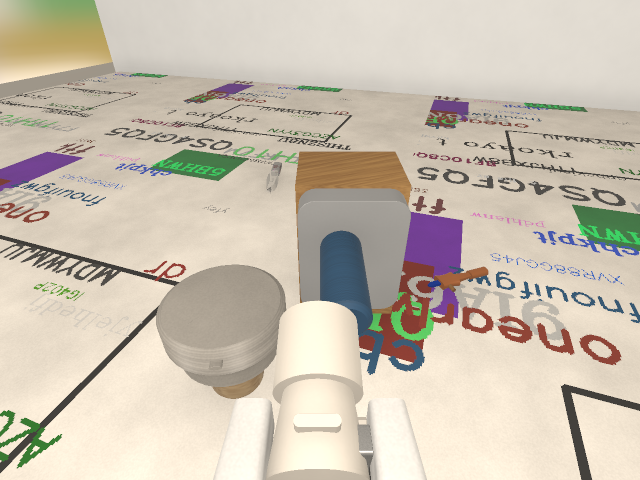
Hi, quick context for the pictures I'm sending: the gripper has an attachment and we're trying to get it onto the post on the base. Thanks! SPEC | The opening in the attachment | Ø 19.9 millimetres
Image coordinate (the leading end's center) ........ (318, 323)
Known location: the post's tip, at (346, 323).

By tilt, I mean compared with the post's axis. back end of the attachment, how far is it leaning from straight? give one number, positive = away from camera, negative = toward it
+8.5°
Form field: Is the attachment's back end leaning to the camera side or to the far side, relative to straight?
The back end leans 8.5° to the far side.
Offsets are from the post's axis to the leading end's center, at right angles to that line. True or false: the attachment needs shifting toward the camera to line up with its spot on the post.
False
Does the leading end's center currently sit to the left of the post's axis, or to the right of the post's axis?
left
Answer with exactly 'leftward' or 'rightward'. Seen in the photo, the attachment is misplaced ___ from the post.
leftward
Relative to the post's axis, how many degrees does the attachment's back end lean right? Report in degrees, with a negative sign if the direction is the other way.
-0.4
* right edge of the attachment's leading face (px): (357, 322)
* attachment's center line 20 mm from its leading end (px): (318, 381)
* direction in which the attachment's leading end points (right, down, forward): [0.00, -0.68, 0.73]
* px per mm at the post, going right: 2.9
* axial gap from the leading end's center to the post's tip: 2.0 mm
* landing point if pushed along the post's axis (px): (318, 319)
